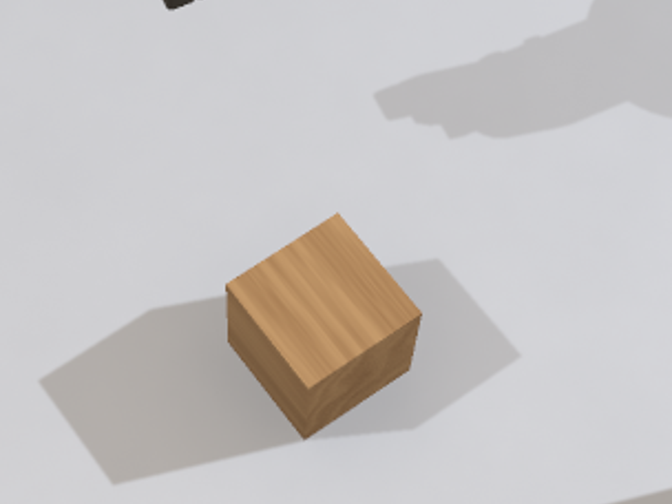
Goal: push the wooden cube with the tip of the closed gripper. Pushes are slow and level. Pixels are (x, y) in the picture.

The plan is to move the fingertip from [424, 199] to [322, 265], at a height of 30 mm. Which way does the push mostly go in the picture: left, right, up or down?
left

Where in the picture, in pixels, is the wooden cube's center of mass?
[320, 328]

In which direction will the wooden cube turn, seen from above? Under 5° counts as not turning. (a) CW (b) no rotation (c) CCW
c
